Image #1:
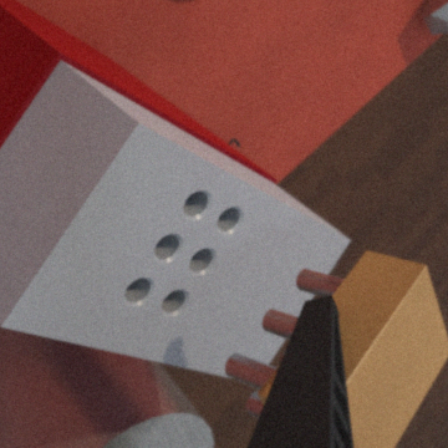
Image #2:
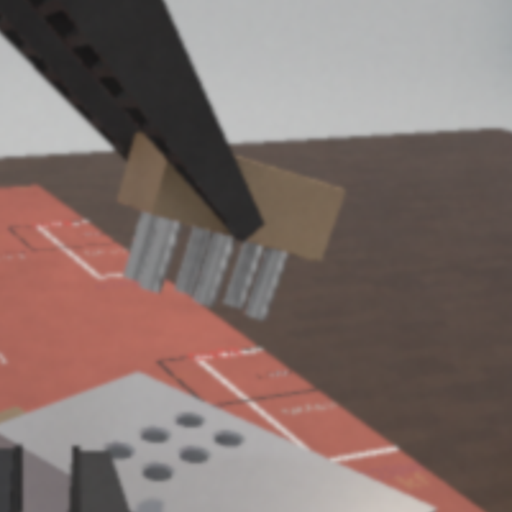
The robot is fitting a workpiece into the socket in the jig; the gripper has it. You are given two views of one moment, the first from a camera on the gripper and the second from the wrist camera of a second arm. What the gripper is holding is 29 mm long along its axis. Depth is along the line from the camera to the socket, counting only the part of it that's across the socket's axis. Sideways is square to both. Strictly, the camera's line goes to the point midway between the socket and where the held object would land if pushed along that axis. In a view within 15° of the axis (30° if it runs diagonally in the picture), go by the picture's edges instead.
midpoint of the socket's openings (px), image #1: [186, 255]
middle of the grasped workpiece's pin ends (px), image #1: [279, 339]
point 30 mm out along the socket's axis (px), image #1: [259, 326]
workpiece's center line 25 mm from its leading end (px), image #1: [378, 375]
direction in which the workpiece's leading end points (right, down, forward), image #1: [-0.80, -0.12, 0.59]
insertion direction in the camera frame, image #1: [-0.65, -0.41, 0.64]
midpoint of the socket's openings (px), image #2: [173, 444]
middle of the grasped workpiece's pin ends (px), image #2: [193, 297]
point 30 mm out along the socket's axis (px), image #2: [186, 321]
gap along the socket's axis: 35.5 mm
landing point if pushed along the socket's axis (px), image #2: [178, 445]
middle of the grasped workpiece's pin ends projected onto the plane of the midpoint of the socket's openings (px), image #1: [190, 254]
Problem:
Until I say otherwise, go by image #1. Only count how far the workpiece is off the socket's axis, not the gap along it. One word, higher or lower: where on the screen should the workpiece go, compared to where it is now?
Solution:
lower
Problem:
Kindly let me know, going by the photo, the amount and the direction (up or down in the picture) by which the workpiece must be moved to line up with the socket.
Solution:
Down, 0.8 mm
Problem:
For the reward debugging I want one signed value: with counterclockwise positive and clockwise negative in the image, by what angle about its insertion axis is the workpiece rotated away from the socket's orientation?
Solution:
-31°
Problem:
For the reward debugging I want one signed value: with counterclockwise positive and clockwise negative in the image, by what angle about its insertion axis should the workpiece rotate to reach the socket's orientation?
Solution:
31°
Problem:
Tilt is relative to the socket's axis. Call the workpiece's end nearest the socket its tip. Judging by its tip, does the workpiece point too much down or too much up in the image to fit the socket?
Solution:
down
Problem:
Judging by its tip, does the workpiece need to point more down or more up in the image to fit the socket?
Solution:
up
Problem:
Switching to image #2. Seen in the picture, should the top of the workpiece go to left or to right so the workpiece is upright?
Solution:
left
